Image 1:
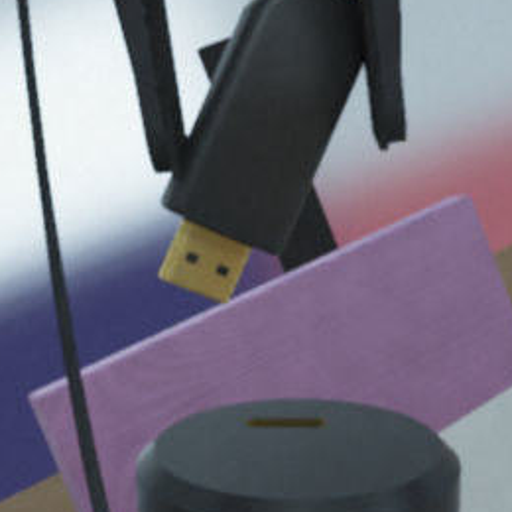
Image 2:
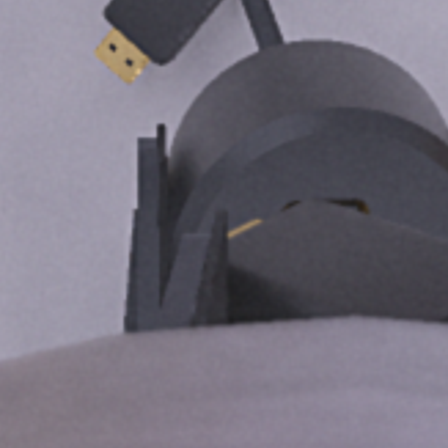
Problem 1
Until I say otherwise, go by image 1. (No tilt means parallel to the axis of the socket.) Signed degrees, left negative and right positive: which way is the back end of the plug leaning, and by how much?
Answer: +24°
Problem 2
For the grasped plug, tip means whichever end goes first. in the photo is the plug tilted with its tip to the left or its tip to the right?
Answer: left
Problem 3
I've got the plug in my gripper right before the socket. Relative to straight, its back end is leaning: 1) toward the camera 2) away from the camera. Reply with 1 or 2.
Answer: 2
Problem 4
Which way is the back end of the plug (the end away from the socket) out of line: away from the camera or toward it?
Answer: Away from the camera
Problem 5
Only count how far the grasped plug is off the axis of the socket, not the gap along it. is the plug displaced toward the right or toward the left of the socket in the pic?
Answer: toward the left
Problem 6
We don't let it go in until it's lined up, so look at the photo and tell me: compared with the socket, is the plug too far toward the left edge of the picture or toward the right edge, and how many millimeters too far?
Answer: Toward the left edge, 10 mm
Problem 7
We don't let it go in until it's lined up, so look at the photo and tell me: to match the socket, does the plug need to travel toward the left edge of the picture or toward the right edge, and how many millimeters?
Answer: Toward the right edge, 10 mm
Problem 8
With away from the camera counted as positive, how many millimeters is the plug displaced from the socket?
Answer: 3 mm
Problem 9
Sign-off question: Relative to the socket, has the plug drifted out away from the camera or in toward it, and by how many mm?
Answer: Out away from the camera, 3 mm
